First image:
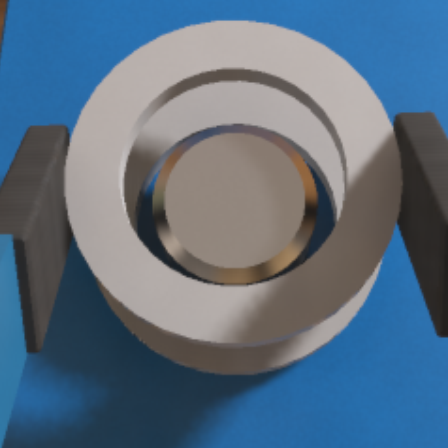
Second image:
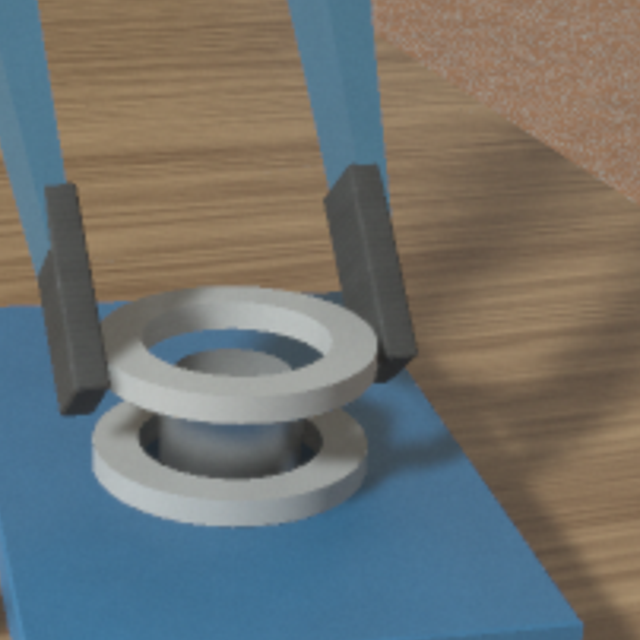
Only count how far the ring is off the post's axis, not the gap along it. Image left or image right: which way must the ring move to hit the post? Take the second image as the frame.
Image left
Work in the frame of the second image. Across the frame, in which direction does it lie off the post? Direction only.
right
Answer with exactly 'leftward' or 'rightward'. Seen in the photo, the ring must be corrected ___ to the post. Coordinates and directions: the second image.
leftward
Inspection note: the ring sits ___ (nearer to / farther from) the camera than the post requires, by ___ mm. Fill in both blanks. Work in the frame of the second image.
Nearer to, 1.8 mm
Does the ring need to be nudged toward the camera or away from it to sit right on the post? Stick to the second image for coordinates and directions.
Away from it
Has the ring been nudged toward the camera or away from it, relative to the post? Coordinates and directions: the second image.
Toward it
